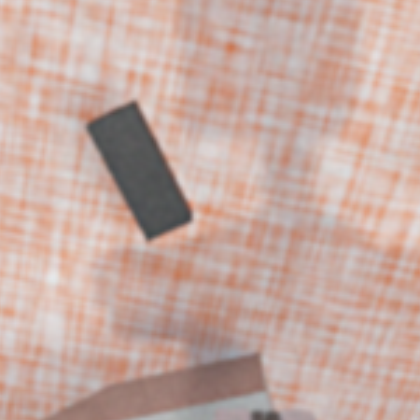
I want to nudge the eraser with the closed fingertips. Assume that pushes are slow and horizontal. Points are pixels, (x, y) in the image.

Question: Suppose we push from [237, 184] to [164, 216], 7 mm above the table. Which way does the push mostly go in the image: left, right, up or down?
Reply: left

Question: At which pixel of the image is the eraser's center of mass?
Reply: [141, 171]

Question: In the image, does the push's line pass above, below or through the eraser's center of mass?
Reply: Below it

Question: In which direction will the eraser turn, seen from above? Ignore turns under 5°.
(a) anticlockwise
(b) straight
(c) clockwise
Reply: c
